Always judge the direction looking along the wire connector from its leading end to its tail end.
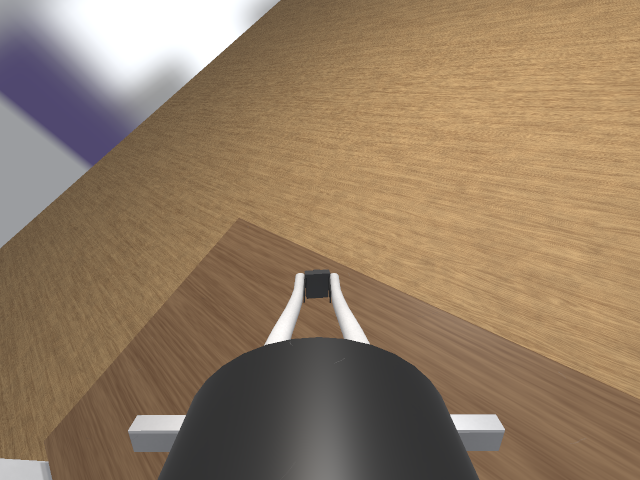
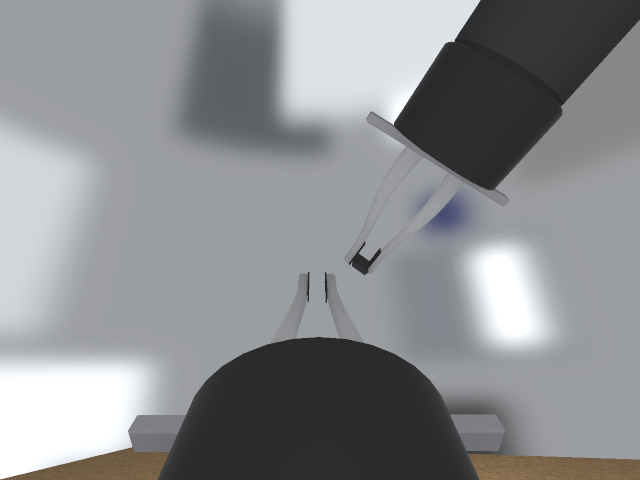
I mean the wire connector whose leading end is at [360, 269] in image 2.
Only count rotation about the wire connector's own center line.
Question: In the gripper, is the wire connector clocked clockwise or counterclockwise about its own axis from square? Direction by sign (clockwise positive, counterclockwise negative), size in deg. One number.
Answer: 8
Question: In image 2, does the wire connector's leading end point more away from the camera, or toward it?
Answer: toward
